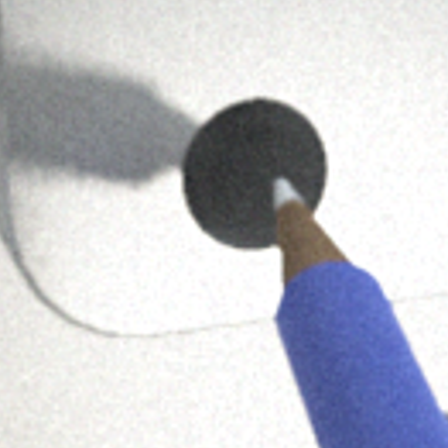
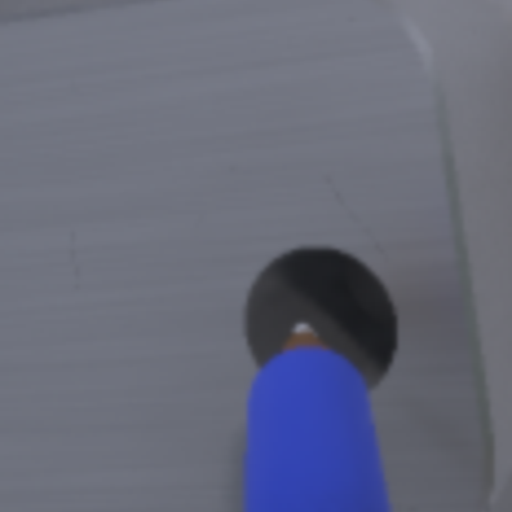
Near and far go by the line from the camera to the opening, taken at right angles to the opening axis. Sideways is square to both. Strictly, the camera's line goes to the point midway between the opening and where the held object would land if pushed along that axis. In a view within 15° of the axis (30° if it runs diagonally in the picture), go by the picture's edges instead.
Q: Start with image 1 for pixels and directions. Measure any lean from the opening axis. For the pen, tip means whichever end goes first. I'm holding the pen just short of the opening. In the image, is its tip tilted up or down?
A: Up

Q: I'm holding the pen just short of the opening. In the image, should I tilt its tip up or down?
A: Down

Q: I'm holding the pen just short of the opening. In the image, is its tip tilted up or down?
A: Up
